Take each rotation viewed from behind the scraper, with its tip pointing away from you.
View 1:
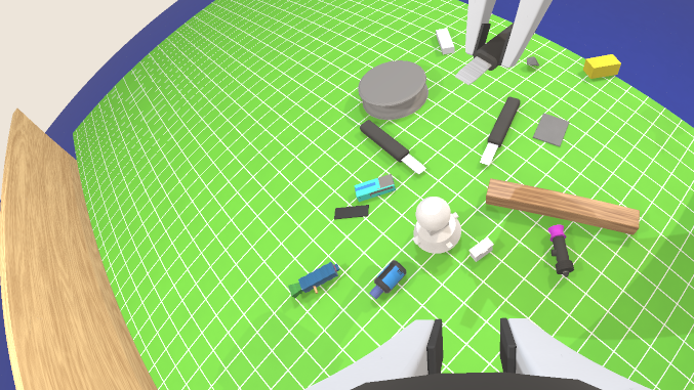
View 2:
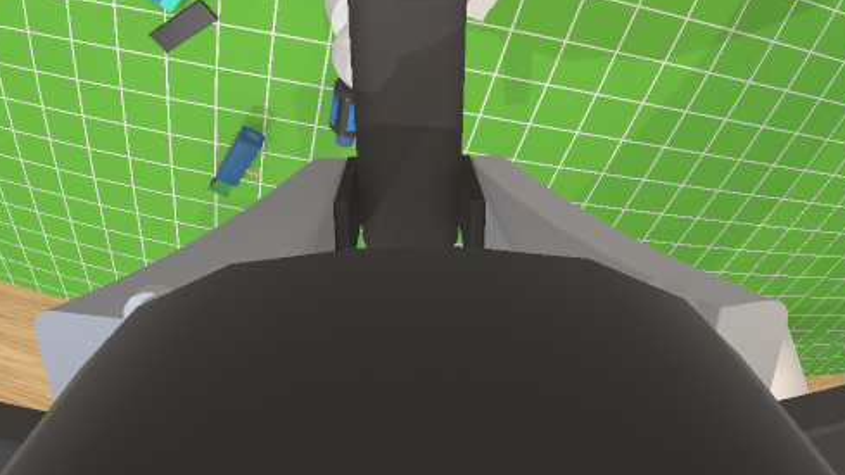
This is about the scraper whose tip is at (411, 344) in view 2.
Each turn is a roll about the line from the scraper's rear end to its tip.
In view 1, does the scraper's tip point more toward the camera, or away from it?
Toward
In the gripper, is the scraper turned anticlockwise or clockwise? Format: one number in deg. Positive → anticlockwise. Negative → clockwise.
14
